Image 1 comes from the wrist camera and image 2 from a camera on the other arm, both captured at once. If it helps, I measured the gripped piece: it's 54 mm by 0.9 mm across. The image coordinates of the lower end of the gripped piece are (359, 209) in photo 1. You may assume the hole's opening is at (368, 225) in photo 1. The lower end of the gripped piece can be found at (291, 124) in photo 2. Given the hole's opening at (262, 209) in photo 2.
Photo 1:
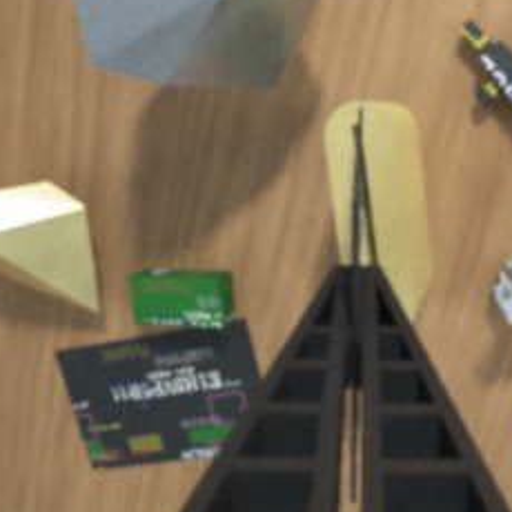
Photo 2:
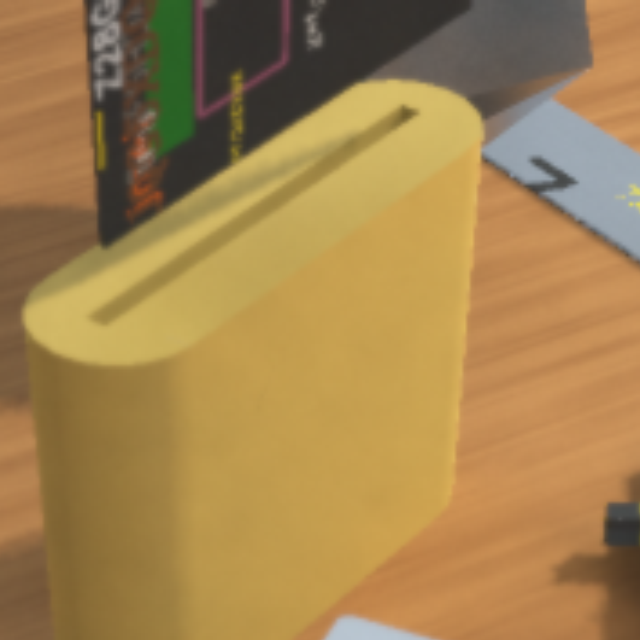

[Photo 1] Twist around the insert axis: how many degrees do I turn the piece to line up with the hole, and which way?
9°, counterclockwise
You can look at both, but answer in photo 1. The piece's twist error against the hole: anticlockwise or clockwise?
The twist error is clockwise.
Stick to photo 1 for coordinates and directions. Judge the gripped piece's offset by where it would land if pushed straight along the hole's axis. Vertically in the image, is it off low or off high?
High
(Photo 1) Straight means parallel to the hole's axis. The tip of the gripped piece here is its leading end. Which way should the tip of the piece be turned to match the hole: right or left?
Right
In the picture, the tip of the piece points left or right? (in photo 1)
left
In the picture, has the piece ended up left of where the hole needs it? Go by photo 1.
Yes
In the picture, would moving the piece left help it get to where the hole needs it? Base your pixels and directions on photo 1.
No
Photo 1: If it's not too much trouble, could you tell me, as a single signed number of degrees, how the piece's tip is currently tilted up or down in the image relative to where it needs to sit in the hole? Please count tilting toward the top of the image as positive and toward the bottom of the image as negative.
+9°
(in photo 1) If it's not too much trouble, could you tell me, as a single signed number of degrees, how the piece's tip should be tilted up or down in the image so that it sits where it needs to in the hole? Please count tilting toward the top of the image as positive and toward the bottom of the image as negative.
-9°
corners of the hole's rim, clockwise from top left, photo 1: (351, 124), (360, 123), (385, 319), (376, 320)
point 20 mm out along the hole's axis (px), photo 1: (353, 236)
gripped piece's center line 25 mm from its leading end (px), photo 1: (358, 239)
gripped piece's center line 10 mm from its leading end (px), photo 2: (294, 45)
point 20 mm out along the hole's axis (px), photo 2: (262, 24)
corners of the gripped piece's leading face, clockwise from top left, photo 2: (109, 239), (456, 11), (462, 15), (115, 244)
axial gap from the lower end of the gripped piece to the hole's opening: 7 mm
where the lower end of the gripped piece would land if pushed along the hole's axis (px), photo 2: (290, 187)
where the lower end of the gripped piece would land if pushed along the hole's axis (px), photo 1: (365, 205)
